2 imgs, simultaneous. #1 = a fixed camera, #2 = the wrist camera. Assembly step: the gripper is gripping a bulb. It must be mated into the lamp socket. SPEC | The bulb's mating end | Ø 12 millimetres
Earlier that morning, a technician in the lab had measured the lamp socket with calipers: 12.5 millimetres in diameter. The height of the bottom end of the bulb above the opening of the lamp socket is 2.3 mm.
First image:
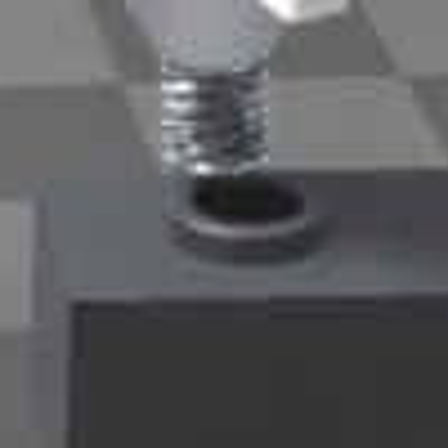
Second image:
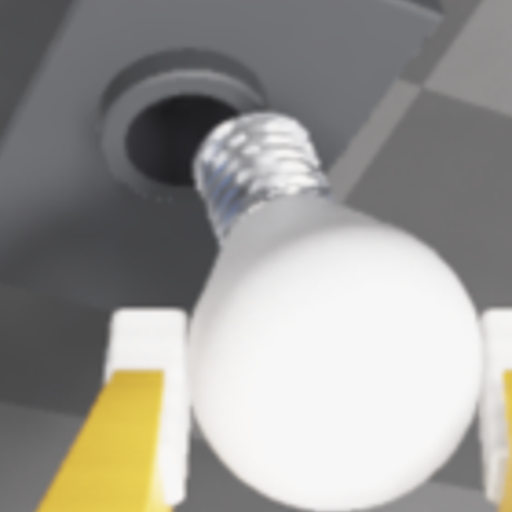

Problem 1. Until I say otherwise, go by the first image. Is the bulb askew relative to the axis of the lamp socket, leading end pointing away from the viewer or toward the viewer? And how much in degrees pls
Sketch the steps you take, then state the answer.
Leading end at (218, 163)
10 mm back along its center line: (215, 72)
If it were straight, that would be at (223, 75)
The difference has a component of 4.6 px away from the viewer
At about 3.41 px/mm, that's 4.6 / 3.41 = 1.3 mm
Its back end leans asin(1.3 / 10) = 7° that way, so its leading end points toward the viewer
Answer: Toward, 7°

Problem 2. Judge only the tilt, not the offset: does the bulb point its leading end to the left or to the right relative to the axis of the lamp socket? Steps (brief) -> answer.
Leading end at (218, 163)
10 mm back along its center line: (215, 72)
If it were straight, that would be at (223, 75)
The difference has a component of 8.4 px to the left
At about 9.16 px/mm, that's 8.4 / 9.16 = 0.9 mm
Its back end leans asin(0.9 / 10) = 5° that way, so its leading end points to the right
Answer: Right

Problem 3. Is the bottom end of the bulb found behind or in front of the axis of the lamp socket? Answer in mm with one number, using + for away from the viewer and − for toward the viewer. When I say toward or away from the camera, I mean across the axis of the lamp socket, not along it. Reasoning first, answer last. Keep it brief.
The first image: leading end at (218, 163), lamp socket at (247, 202)
The second image: leading end at (249, 155), lamp socket at (187, 141)
Let g be the gap along the axis, d the offset away from the first image's camera, and s the offset to the right in the first image
s ≈ -3.4 mm
In the first image it looks 4.0 mm out along the axis: 0.92 g + 0.38 d = 4.0
In the second image it looks 6.0 mm across the axis (right is positive): 0.75 d - 0.66 s = 6.0
Solving: g = 2.3 mm, d = 5.0 mm
Answer: +5.0

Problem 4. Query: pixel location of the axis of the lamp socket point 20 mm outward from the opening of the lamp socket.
(257, 25)

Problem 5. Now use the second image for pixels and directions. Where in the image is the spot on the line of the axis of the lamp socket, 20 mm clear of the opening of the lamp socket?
(206, 290)

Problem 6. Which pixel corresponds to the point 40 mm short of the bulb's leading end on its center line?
(380, 476)

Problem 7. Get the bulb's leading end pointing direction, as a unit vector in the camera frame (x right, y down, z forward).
[-0.31, -0.74, 0.60]

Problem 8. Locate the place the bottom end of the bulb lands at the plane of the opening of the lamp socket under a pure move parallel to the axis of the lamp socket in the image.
(247, 139)

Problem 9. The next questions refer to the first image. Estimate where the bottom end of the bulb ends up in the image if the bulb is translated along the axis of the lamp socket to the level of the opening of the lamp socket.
(217, 183)
